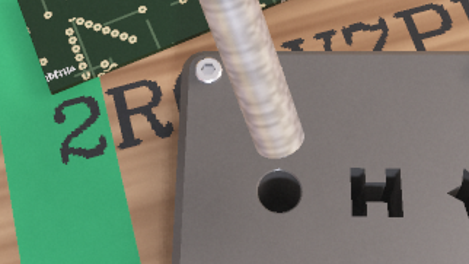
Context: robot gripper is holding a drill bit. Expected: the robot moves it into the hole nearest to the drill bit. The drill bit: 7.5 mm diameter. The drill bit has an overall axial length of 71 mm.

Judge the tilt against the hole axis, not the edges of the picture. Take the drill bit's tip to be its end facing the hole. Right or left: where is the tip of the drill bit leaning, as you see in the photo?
right
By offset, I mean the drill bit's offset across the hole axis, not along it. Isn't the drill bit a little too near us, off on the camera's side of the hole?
Yes
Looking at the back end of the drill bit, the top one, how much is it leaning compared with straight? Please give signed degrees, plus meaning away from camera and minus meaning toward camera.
+27°
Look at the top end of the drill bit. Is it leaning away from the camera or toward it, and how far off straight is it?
Away from the camera, 27 degrees
